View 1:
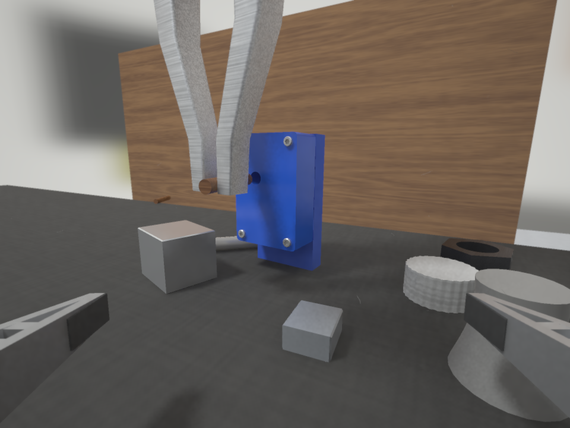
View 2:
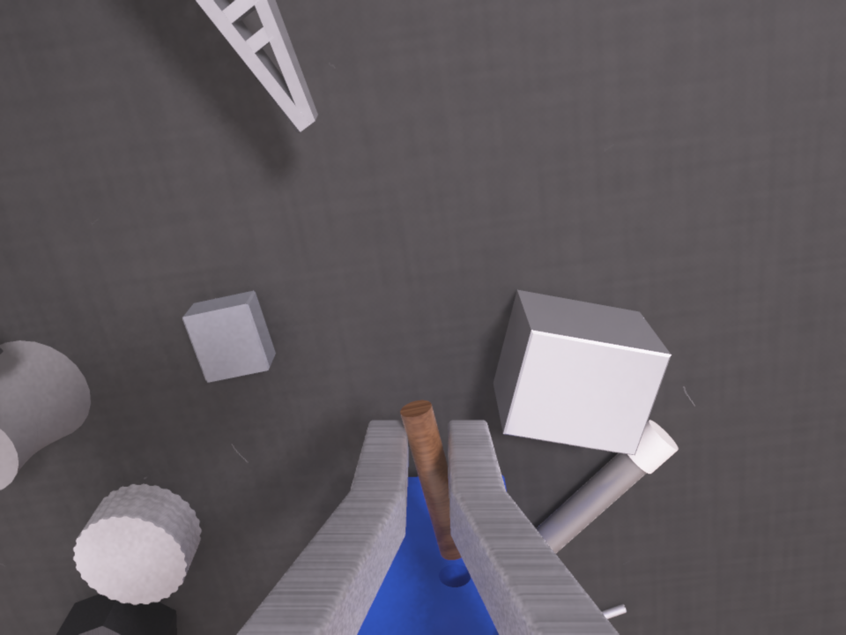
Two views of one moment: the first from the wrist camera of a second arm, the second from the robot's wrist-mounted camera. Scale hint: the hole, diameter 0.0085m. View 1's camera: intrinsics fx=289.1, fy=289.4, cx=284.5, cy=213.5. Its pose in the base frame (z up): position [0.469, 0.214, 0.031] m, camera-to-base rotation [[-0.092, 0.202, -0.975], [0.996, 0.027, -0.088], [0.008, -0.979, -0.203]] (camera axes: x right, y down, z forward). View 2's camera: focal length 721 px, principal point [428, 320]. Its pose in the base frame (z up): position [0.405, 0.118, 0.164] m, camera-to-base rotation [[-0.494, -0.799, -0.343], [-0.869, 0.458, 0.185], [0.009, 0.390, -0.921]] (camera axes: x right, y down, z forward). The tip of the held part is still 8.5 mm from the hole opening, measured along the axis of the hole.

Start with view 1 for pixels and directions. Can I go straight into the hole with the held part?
No. Tilt the held part's back end 2 degrees toward the top of the picture and 11 degrees away from the viewer, pivoting on its tip. Then slide it straight in.
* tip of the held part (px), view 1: [246, 179]
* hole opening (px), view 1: [255, 178]
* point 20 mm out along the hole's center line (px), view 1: [234, 180]
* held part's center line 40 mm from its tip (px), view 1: [208, 186]
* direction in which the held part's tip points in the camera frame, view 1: [0.37, -0.20, 0.91]
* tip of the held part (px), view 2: [454, 549]
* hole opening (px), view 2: [455, 575]
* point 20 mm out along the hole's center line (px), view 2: [452, 513]
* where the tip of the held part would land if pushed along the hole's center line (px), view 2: [455, 575]
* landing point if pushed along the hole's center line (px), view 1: [255, 178]
